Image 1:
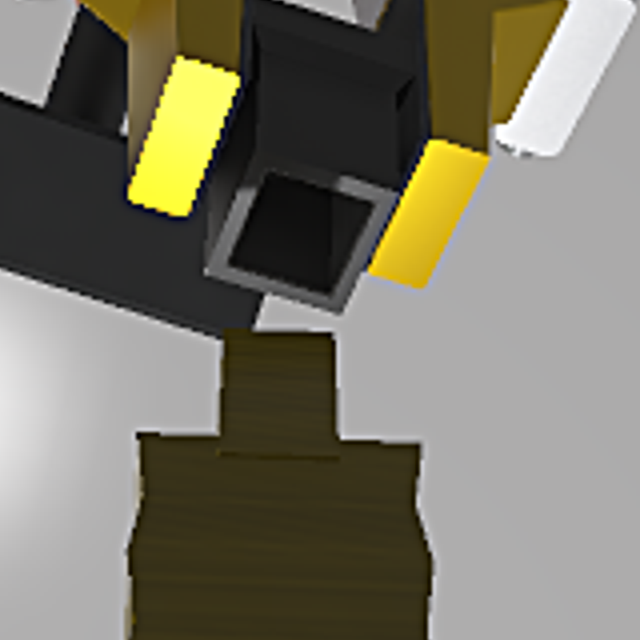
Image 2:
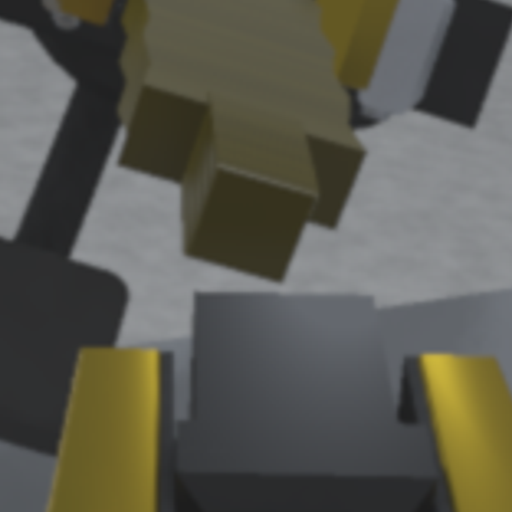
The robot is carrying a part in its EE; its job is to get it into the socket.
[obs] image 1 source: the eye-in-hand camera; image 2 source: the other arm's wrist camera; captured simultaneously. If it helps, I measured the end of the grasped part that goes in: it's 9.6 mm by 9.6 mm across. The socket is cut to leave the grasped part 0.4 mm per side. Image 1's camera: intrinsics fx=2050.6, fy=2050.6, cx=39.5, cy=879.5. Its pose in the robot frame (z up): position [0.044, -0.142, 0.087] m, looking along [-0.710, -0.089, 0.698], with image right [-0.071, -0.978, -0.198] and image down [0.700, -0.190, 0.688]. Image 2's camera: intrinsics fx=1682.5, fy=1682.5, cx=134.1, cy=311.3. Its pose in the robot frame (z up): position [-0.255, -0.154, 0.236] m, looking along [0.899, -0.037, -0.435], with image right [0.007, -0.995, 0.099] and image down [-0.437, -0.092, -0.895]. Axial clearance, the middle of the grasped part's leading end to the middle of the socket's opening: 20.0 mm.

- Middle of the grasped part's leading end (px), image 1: (274, 376)
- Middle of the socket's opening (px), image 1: (299, 234)
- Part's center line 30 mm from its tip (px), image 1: (275, 584)
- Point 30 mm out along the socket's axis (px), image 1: (295, 438)
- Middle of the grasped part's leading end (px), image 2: (250, 226)
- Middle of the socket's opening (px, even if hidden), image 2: (278, 367)
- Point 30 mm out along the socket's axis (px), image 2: (260, 190)
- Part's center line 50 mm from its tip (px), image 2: (226, 51)
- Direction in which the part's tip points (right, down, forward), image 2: [0.00, 0.45, -0.89]
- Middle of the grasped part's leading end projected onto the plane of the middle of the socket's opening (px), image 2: (261, 349)
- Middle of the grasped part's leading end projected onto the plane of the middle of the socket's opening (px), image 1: (278, 245)
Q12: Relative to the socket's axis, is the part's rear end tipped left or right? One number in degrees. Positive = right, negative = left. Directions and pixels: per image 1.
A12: 1.2
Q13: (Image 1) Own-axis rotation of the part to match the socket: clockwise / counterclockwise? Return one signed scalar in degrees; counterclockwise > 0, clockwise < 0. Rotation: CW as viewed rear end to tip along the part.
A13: -16.8
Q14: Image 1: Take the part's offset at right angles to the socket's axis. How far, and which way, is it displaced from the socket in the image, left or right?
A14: 1.9 mm left
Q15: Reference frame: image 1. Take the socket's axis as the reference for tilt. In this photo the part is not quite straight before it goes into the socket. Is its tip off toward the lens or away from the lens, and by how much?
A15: Away from the lens, 5.2°
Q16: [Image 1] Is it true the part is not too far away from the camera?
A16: No
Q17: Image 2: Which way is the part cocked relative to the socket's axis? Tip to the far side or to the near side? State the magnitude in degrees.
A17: Near side, 5.2 deg
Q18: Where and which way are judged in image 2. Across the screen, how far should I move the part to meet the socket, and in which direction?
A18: 1.2 mm to the right
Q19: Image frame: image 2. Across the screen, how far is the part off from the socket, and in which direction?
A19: 1.2 mm to the left
